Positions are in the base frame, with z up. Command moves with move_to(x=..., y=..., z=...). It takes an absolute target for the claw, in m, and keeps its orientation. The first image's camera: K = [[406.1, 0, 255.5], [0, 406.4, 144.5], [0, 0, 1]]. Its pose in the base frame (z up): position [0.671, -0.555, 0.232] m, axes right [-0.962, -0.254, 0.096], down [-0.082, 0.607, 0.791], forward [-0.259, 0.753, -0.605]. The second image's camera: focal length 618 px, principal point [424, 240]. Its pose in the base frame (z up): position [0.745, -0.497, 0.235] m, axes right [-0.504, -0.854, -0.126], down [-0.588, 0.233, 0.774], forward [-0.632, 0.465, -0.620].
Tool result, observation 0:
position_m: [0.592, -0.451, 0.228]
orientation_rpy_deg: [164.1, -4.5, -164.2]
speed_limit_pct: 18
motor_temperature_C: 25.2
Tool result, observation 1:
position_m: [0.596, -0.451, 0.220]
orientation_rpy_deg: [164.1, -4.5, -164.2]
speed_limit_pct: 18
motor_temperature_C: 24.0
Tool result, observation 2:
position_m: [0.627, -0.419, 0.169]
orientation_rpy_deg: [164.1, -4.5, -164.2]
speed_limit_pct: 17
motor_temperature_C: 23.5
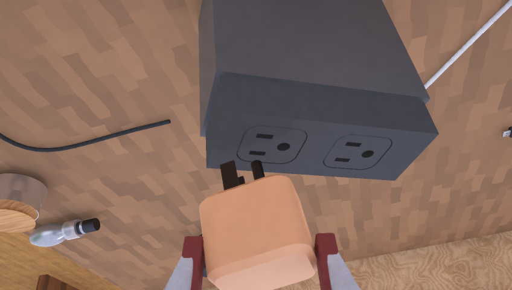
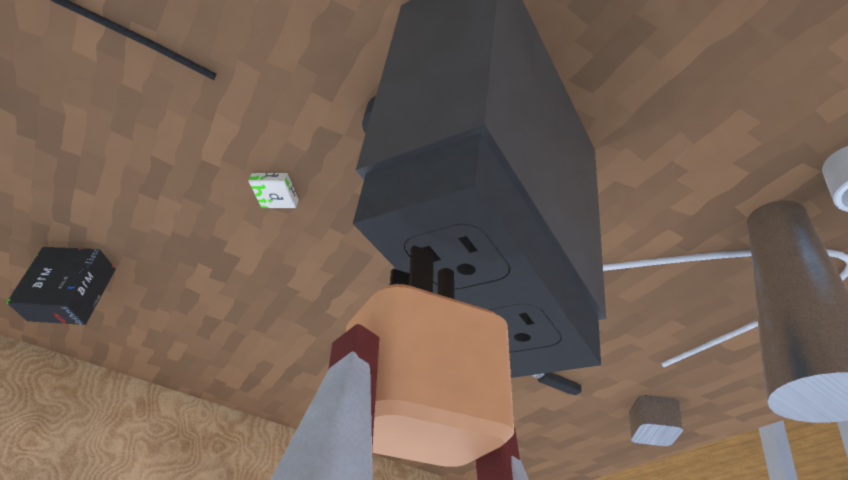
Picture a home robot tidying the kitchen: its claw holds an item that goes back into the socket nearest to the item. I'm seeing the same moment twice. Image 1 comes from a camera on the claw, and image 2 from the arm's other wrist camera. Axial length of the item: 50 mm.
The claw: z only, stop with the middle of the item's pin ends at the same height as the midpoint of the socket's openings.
move_to(x=0.627, y=-0.419, z=0.156)
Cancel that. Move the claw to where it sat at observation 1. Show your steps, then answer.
Now at [0.627, -0.419, 0.169]
Move by [-0.031, -0.032, 0.051]
x: 0.627 - 0.031 = 0.596
y: -0.419 - 0.032 = -0.451
z: 0.169 + 0.051 = 0.220
Answer: move_to(x=0.596, y=-0.451, z=0.220)
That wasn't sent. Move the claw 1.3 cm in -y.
move_to(x=0.627, y=-0.432, z=0.169)
